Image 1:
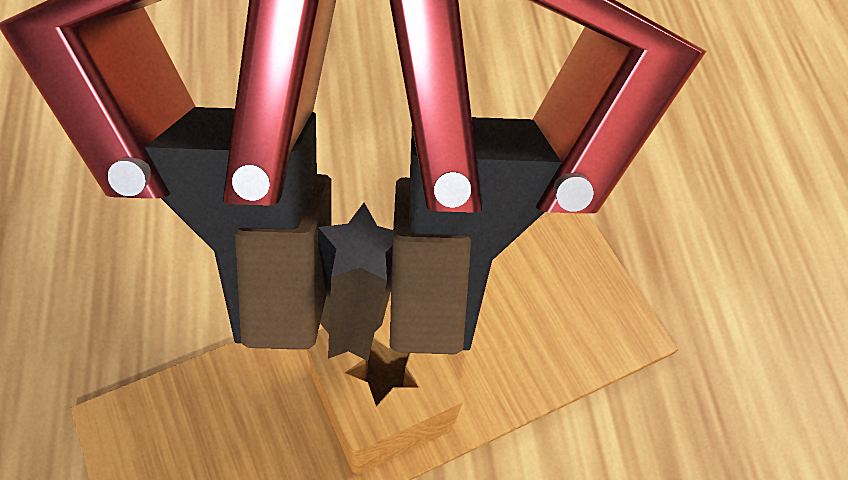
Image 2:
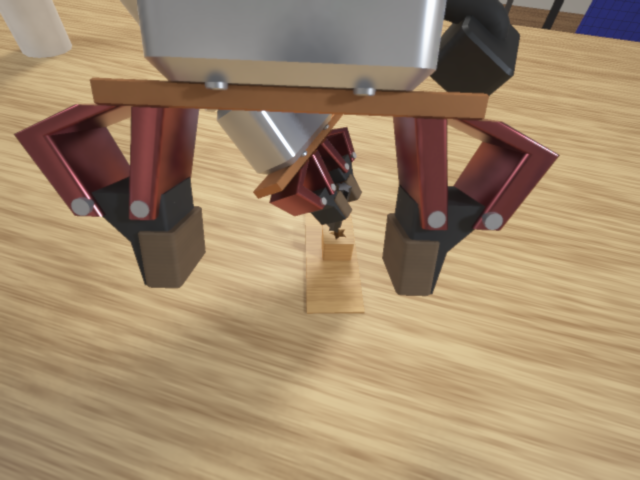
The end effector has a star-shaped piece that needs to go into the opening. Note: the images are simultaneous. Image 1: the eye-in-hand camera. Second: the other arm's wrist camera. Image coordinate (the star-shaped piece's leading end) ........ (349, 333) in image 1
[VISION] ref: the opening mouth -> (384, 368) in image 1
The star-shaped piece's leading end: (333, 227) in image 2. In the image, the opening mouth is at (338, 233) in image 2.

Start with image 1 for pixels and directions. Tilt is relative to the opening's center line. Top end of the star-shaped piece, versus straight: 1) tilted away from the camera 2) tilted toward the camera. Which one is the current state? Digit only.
2

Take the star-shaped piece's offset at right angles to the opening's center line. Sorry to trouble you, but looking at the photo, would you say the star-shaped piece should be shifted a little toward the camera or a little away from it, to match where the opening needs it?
toward

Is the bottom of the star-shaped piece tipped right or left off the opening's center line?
Left

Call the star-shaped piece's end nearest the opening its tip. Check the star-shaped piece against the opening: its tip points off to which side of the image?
Left

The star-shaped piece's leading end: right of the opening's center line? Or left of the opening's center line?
Left

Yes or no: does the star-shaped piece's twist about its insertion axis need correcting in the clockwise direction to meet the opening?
No

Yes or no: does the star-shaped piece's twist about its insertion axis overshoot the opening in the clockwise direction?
Yes
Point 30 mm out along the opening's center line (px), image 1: (387, 305)
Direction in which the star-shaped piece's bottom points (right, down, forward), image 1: [-0.11, 0.40, 0.91]
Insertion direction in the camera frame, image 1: [-0.05, 0.48, 0.87]
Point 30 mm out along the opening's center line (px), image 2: (341, 206)
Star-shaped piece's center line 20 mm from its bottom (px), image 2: (338, 209)
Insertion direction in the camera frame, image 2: [-0.05, 0.67, 0.74]
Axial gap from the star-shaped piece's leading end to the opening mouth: 11.3 mm
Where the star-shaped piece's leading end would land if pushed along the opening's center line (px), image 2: (332, 237)
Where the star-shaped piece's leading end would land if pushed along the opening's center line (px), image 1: (350, 354)

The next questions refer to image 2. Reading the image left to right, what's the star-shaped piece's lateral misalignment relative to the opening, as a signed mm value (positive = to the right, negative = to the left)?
-4.3 mm

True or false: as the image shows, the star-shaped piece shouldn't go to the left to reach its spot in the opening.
True
